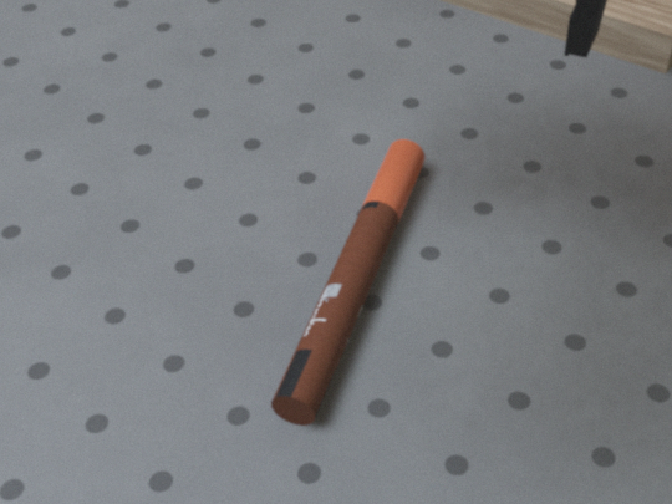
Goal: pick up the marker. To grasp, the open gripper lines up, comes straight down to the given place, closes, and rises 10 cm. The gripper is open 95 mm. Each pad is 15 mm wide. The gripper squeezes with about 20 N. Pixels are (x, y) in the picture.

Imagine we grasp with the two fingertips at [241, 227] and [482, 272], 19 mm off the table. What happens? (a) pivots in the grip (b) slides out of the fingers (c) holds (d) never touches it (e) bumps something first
d
